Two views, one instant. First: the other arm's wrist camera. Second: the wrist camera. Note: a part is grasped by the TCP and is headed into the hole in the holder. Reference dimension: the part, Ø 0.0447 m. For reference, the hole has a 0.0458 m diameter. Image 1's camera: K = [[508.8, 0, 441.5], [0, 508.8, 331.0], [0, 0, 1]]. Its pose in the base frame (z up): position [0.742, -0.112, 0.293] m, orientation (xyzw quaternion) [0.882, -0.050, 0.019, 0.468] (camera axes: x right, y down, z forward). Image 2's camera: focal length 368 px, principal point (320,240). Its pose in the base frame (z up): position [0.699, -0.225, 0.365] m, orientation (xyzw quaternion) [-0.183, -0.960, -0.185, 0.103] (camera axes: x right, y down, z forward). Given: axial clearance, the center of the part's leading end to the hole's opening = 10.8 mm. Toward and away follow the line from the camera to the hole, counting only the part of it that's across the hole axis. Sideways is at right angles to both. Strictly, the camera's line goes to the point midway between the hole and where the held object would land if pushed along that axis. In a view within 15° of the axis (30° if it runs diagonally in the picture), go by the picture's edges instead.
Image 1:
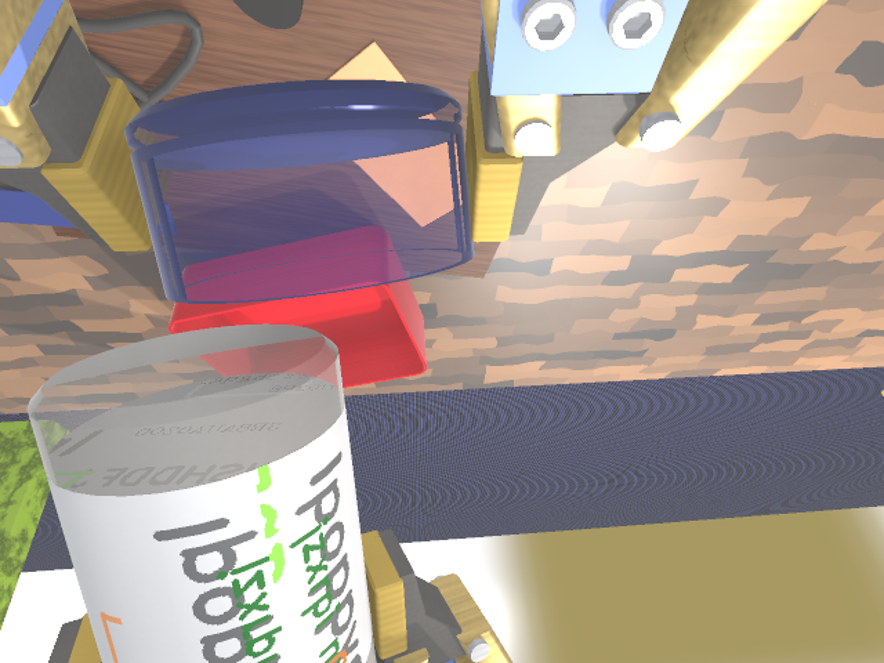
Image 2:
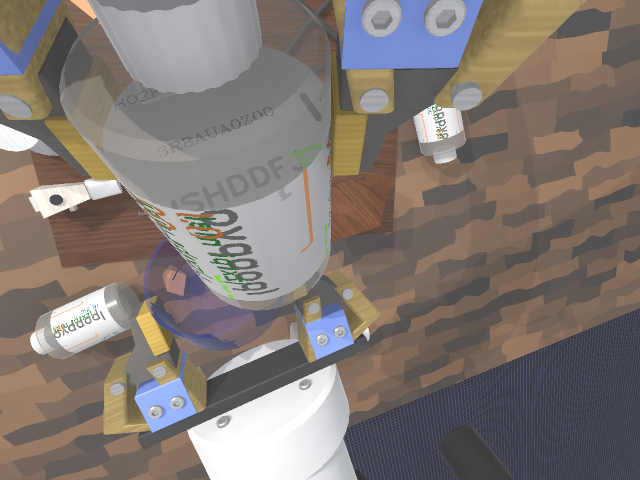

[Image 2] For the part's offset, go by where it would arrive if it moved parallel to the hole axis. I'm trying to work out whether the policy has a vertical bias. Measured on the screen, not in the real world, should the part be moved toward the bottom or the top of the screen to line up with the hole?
Bottom
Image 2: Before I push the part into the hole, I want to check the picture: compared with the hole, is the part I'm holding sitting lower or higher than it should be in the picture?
higher
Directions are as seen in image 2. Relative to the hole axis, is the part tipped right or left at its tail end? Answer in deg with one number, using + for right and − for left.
2.2
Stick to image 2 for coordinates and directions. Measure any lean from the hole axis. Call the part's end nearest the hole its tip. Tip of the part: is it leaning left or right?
Left.
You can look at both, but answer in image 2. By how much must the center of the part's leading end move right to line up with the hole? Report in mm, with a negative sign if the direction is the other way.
-22
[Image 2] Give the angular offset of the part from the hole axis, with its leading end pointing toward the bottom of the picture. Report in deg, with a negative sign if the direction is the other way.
1.2
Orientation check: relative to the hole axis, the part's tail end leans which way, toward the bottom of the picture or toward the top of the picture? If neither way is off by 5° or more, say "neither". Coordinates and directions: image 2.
neither
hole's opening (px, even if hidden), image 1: (328,270)
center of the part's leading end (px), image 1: (197,356)
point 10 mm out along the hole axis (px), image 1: (337,327)
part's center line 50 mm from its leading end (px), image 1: (247,609)
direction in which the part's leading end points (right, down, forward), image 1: [-0.06, -0.96, -0.26]
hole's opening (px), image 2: (209,271)
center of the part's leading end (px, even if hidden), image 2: (265,248)
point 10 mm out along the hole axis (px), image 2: (199,260)
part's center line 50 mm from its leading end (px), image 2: (229,147)
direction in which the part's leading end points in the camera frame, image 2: [0.02, 0.46, 0.89]
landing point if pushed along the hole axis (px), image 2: (270,260)
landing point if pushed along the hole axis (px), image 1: (181,290)
